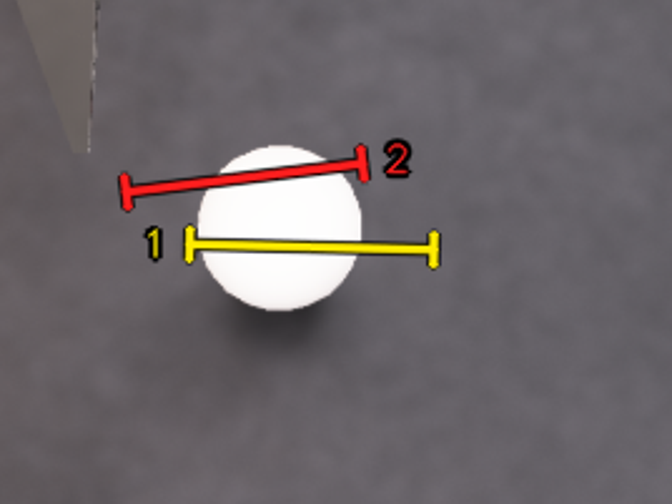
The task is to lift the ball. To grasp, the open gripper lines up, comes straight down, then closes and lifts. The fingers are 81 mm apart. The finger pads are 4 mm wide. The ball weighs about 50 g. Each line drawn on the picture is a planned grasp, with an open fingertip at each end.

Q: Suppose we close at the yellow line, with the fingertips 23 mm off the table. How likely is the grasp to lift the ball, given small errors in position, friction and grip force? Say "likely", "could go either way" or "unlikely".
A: likely
